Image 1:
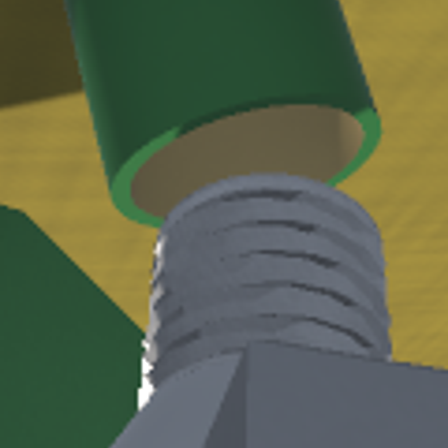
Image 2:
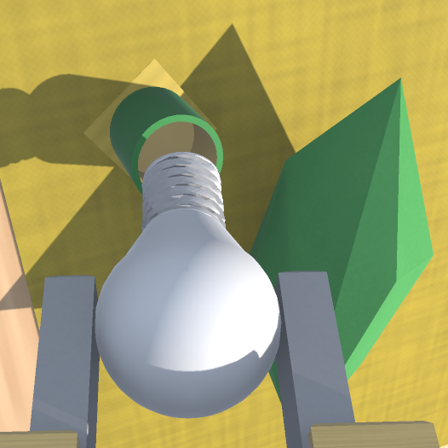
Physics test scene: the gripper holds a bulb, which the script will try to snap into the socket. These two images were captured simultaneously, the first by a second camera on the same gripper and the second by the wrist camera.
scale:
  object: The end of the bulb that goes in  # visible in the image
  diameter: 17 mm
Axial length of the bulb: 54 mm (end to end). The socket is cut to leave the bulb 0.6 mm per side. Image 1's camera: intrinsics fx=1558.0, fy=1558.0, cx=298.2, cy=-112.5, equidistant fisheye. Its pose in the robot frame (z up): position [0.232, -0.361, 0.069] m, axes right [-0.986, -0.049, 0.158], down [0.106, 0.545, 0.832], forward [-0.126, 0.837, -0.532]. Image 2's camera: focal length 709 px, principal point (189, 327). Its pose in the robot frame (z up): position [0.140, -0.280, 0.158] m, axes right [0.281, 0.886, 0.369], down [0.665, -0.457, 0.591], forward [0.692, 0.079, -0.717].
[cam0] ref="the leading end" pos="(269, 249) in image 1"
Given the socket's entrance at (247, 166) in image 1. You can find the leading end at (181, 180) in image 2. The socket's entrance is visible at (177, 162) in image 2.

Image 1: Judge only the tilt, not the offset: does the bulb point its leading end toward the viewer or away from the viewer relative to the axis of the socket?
away
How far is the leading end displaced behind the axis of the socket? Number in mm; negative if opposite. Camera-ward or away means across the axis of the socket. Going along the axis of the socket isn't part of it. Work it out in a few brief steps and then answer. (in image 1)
Image 1: leading end at (269, 249), socket at (247, 166)
Image 2: leading end at (181, 180), socket at (177, 162)
Let g be the gap along the axis, d the offset away from image 1's camera, and s the offset to the right in image 1
s ≈ -0.2 mm
In image 1 it looks 6.2 mm out along the axis: 0.91 g + 0.41 d = 6.2
In image 2 it looks -1.7 mm across the axis (right is positive): 0.99 d + 0.16 s = -1.7
Solving: g = 7.6 mm, d = -1.7 mm
Answer: -1.7
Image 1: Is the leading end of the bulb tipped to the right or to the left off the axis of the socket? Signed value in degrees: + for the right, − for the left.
+13
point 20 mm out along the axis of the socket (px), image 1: (321, 413)
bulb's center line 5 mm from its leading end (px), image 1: (268, 301)
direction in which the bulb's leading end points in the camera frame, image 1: [0.00, -0.56, 0.83]
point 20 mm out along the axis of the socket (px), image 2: (206, 197)
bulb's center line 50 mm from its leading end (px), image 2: (190, 385)
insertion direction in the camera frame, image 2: [-0.29, -0.53, 0.79]
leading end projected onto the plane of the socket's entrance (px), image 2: (171, 167)
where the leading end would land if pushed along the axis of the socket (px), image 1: (242, 158)
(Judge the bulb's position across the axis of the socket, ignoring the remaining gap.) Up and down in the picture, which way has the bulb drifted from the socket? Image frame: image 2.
Down
